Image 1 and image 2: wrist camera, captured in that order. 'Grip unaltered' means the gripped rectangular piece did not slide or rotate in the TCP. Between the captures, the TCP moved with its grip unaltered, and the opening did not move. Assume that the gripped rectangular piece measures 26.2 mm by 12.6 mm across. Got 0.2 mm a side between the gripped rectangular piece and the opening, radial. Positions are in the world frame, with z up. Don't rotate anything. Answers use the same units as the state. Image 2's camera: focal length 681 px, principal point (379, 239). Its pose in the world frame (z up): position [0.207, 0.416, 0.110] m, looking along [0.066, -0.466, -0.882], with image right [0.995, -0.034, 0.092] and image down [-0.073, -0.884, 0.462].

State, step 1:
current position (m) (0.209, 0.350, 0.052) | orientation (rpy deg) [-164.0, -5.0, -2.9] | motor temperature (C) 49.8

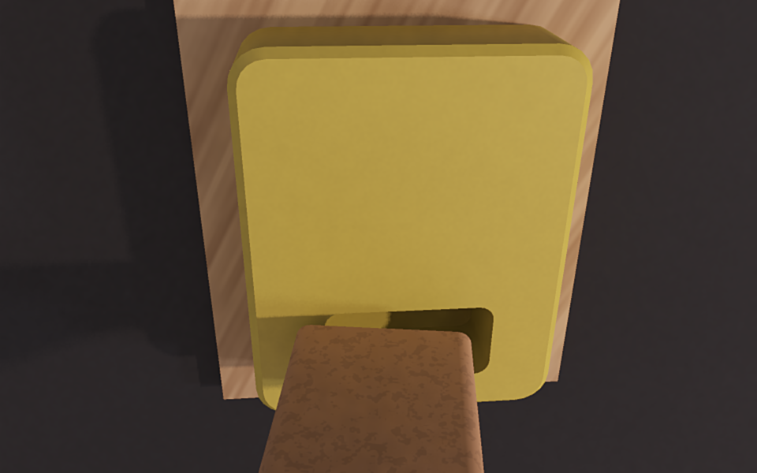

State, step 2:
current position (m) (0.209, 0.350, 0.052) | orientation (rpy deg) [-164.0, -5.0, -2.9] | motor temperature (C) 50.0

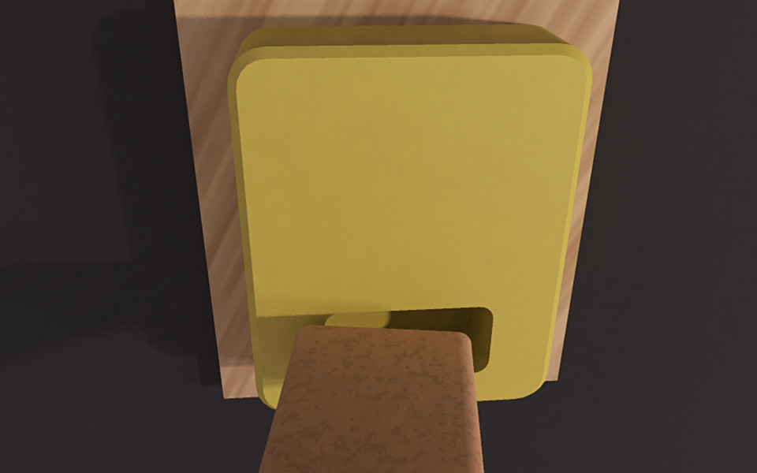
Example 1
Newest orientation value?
[-164.0, -5.0, -2.9]
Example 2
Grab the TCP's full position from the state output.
(0.209, 0.350, 0.052)
